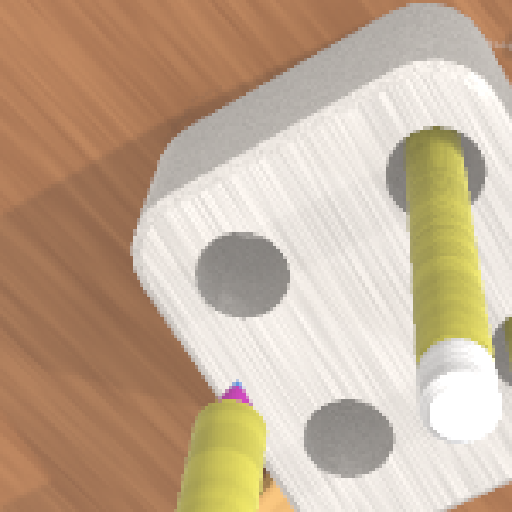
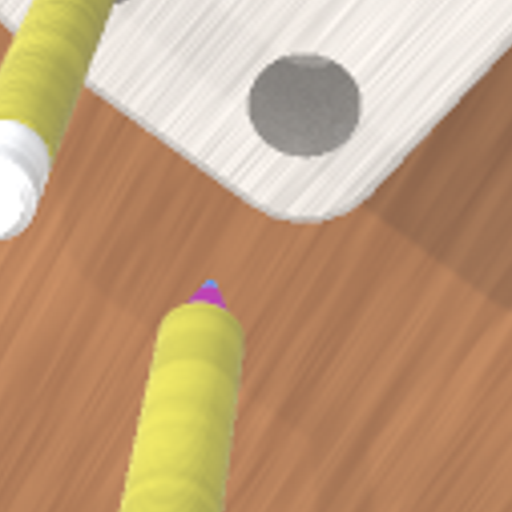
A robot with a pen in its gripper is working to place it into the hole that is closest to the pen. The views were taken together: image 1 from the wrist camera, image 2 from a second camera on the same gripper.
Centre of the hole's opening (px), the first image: [242, 275]
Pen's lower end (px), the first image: [237, 384]
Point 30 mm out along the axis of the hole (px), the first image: [223, 377]
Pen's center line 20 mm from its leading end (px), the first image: [222, 479]
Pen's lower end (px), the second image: [211, 283]
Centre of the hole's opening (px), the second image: [304, 106]
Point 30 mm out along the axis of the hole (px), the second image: [293, 222]
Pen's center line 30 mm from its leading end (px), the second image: [179, 462]
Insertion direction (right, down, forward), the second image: [0.11, -0.47, 0.88]
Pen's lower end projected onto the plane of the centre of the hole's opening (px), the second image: [242, 102]
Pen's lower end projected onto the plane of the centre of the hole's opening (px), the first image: [262, 232]

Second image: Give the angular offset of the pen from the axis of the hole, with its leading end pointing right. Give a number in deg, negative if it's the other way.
0

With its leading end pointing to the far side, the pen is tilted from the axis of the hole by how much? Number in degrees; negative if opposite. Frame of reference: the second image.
0
